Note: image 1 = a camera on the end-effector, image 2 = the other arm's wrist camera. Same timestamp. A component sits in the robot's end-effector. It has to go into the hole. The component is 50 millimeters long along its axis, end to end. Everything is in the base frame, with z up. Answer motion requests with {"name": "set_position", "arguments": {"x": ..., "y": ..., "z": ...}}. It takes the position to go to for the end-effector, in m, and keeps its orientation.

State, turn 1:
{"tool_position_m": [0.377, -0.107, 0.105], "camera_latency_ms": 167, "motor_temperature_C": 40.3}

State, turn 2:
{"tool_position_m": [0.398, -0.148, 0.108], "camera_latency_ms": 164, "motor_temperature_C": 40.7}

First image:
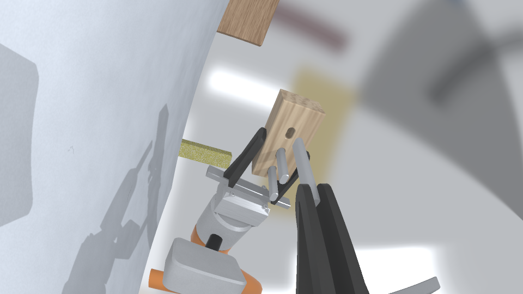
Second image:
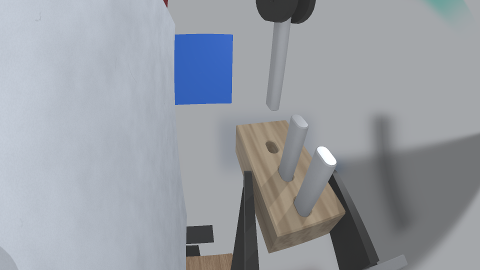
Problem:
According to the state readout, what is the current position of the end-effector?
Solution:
[0.398, -0.148, 0.108]
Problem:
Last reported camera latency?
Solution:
164 ms
